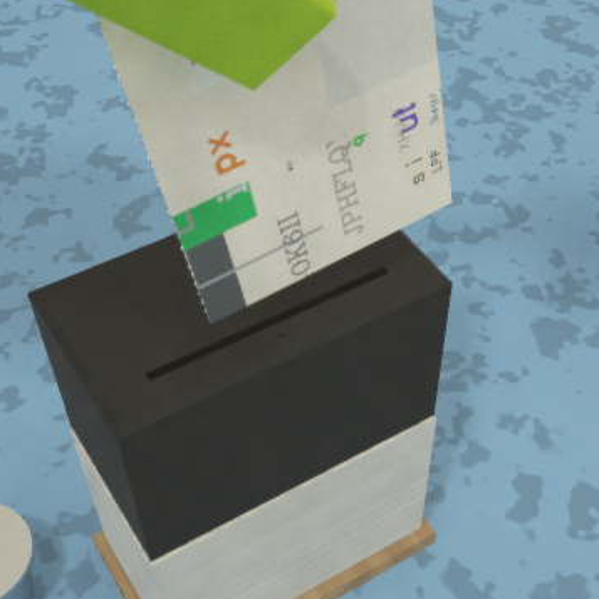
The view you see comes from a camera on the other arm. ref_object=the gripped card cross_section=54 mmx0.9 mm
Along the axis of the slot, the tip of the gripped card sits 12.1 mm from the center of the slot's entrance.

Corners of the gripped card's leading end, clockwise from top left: (216, 318), (443, 204), (446, 206), (218, 321)
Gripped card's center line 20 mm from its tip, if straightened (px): (334, 180)
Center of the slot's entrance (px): (272, 321)
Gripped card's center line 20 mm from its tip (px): (315, 178)
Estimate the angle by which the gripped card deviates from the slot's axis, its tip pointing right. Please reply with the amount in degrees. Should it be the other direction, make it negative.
10
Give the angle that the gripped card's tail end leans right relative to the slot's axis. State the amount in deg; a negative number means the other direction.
-10
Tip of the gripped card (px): (334, 261)
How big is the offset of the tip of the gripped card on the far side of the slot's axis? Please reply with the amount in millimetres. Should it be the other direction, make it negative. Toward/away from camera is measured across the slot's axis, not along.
4
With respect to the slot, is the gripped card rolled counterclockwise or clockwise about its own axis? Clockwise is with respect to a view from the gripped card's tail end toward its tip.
Clockwise
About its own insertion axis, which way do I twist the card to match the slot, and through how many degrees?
Counterclockwise, through 3 degrees.
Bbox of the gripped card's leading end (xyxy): [216, 204, 446, 321]
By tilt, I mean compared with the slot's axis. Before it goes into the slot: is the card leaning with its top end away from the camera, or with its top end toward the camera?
away
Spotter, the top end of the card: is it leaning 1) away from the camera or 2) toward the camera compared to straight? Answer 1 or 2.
1
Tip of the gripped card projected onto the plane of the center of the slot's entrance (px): (333, 304)
